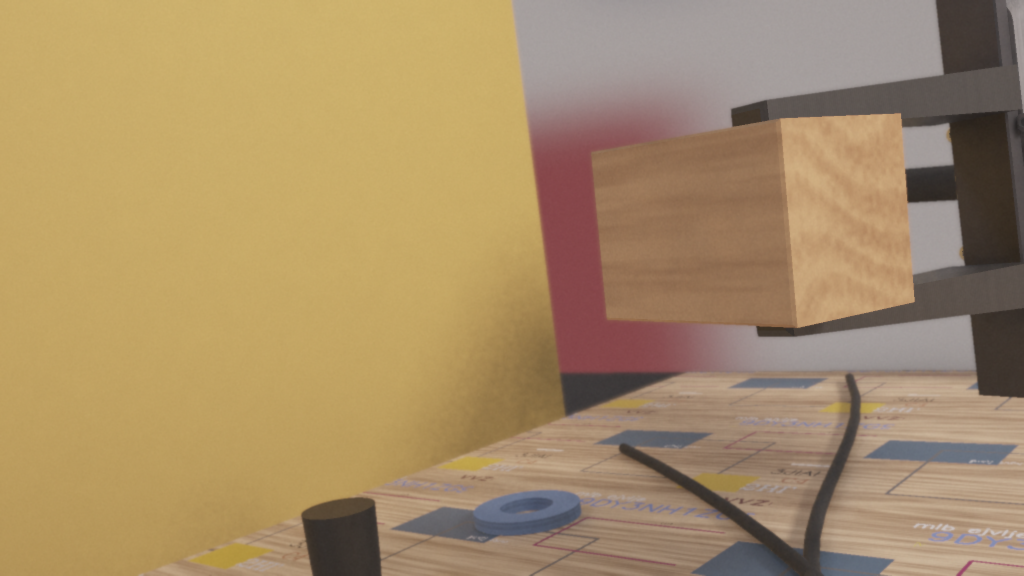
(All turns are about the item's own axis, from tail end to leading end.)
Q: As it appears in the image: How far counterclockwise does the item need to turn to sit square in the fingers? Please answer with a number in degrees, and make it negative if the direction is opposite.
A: 2
